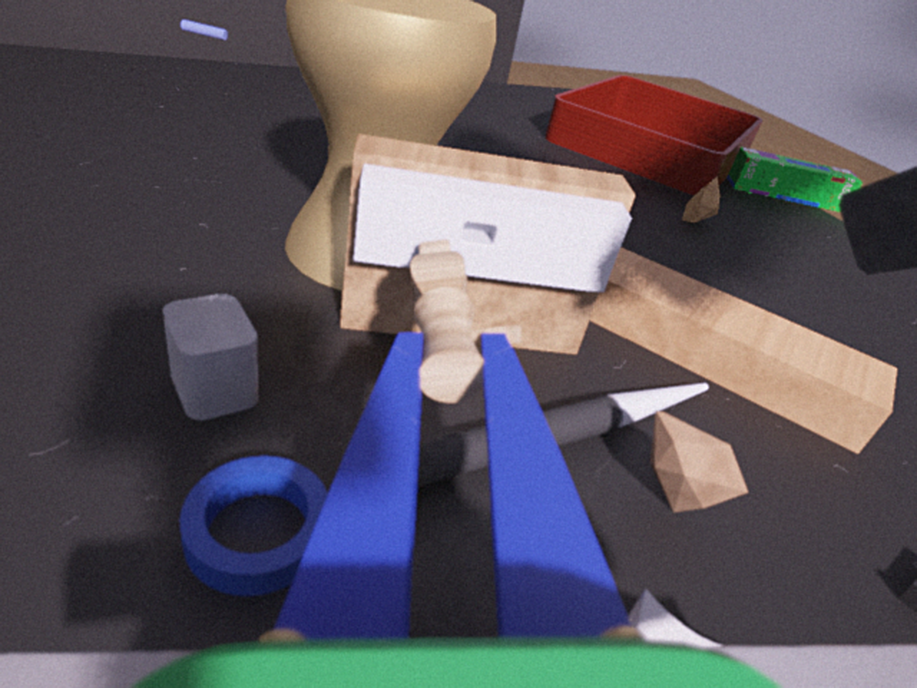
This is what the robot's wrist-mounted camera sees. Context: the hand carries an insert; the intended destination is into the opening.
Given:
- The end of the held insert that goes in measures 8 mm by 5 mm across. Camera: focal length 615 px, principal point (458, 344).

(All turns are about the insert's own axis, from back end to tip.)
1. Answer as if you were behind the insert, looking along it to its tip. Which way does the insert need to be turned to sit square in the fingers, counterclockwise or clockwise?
Clockwise

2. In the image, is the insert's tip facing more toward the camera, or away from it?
Away

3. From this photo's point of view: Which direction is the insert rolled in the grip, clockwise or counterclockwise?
Counterclockwise
